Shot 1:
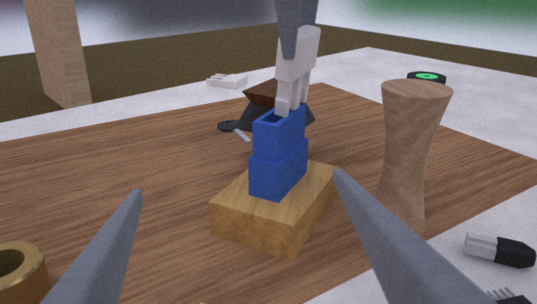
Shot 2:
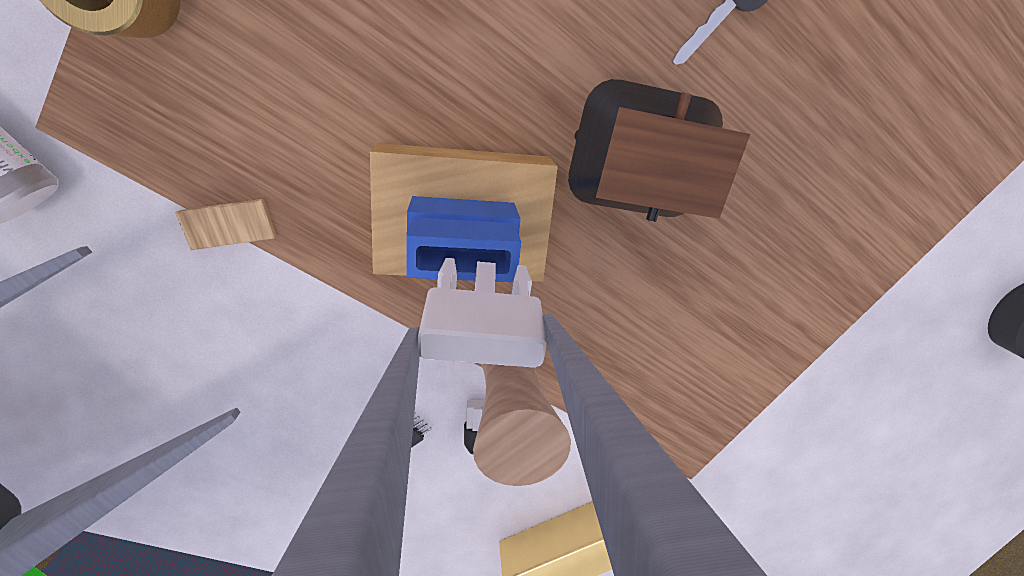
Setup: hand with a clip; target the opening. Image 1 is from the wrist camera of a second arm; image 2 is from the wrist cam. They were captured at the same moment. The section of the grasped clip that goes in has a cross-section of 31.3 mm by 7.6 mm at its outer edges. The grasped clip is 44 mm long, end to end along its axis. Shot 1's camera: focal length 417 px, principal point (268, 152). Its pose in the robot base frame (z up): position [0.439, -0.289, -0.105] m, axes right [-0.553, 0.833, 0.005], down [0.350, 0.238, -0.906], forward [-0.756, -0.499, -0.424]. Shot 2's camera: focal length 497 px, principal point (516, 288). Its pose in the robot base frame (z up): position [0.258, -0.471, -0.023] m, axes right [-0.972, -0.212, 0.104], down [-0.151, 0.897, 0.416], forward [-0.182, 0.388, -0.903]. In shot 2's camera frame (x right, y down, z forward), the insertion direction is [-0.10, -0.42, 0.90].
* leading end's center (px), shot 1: (290, 107)
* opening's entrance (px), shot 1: (280, 112)
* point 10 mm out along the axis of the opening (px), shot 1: (280, 96)
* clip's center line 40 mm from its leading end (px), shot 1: (299, 39)
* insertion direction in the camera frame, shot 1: [-0.01, 0.91, 0.42]
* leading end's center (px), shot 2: (485, 271)
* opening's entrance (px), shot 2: (463, 260)
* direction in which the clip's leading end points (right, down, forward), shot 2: [-0.03, -0.52, 0.85]
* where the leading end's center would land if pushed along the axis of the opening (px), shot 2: (485, 269)
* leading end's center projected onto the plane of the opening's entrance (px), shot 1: (290, 109)
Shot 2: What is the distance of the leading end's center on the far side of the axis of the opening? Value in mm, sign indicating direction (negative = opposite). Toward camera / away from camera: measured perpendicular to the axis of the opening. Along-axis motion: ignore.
4.1
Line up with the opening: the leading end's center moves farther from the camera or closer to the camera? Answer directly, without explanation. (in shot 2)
closer
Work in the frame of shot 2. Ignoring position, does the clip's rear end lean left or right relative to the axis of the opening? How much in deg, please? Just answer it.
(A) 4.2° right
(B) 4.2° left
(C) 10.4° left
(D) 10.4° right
B
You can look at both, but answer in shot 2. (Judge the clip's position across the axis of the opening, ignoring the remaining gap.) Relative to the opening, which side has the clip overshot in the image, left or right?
Right
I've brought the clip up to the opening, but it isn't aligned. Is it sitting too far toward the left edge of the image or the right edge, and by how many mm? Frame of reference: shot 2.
The right edge, 7.2 mm
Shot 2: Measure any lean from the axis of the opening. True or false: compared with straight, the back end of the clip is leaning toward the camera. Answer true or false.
false
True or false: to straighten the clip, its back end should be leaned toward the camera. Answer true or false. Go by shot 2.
true
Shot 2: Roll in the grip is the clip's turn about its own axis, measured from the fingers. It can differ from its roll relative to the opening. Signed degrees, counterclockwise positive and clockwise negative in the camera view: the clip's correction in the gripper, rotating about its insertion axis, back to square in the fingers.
9.8°
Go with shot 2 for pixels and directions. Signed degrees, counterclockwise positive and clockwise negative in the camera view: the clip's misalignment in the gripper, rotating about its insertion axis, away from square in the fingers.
-9.8°
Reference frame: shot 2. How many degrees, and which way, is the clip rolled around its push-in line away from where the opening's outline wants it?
1.6° clockwise.
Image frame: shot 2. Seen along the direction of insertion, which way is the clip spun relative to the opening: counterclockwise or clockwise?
It's spun clockwise.
